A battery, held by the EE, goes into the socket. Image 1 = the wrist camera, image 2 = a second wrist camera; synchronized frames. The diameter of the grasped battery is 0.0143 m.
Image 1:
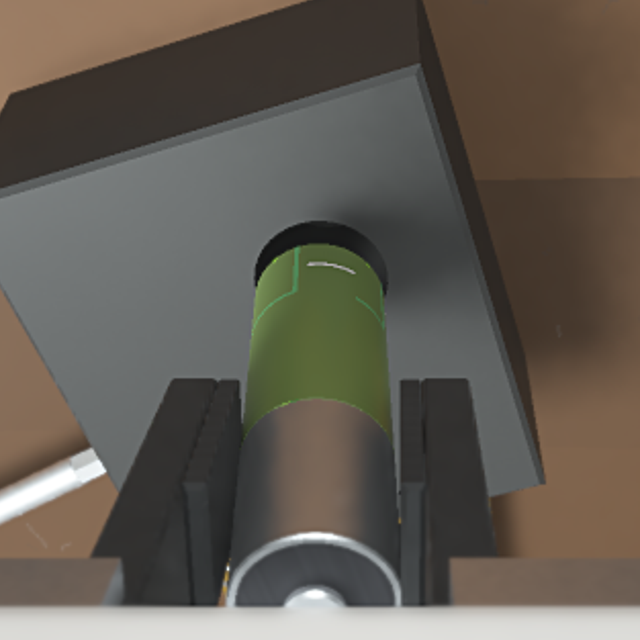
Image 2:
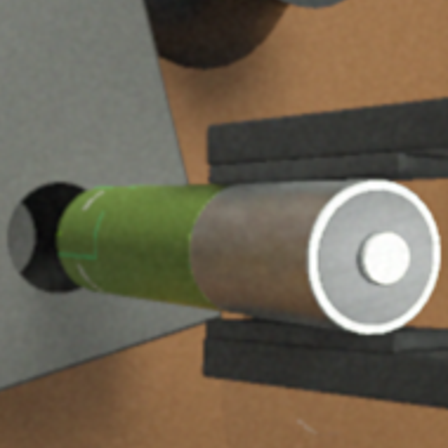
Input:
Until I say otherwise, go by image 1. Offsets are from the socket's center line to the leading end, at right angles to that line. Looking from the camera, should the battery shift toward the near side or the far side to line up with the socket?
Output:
Far side
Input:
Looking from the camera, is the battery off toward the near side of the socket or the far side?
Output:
Near side
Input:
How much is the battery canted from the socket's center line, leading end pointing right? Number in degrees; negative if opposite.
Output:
-1
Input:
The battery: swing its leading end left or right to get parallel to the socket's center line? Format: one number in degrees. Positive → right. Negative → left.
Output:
1
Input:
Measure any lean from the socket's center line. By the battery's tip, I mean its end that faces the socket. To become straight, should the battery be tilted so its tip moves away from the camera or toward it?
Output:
It should be tilted so its tip moves toward the camera.
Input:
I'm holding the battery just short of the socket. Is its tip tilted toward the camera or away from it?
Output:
Away from the camera.
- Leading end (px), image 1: (319, 300)
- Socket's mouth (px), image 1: (321, 280)
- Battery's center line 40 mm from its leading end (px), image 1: (316, 527)
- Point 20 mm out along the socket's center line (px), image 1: (315, 379)
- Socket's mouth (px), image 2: (59, 237)
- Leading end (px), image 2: (105, 239)
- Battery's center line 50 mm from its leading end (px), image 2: (377, 257)
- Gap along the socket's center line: 8.7 mm
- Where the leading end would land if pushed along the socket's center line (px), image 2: (77, 239)
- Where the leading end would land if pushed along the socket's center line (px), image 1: (322, 261)
